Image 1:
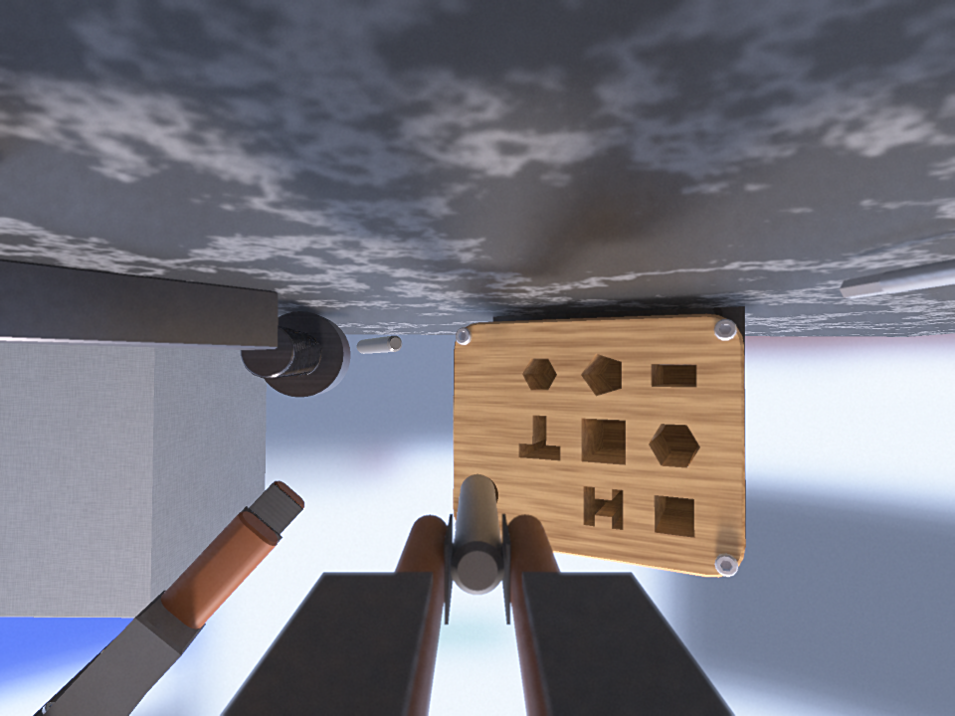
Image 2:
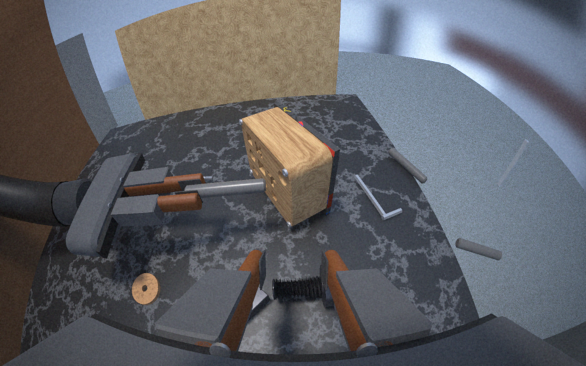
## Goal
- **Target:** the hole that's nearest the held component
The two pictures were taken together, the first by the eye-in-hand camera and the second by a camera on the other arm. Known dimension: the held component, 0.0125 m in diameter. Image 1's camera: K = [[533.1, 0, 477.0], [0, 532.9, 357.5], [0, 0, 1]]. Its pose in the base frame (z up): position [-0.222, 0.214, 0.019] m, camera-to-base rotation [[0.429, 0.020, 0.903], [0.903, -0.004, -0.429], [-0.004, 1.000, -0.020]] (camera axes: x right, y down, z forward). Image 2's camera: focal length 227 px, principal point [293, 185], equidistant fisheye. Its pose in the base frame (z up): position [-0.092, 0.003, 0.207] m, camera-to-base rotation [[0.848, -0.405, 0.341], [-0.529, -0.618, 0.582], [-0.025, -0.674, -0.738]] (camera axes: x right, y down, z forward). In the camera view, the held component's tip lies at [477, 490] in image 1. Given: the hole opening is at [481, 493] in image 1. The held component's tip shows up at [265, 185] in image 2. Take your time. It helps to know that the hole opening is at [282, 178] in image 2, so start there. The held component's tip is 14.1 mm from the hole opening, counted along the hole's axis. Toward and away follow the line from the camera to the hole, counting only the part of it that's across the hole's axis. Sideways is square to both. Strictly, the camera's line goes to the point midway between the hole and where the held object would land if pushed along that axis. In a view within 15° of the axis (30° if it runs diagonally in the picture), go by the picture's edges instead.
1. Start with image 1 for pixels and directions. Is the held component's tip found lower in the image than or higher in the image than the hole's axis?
higher

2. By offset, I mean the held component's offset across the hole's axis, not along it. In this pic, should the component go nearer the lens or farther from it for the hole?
Farther

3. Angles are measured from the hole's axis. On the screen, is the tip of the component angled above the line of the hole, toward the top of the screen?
Yes

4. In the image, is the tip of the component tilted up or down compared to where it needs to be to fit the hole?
up

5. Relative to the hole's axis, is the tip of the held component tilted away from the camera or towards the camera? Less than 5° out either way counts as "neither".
away

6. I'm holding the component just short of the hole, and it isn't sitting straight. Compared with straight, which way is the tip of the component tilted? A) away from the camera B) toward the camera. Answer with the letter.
A
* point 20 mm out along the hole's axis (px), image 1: [458, 505]
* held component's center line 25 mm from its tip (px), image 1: [477, 509]
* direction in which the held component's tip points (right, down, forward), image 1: [0.00, 0.00, 1.00]
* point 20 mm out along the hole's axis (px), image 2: [261, 187]
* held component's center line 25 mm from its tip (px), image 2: [237, 187]
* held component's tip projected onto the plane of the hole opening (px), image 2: [279, 178]
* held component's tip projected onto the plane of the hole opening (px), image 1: [492, 482]
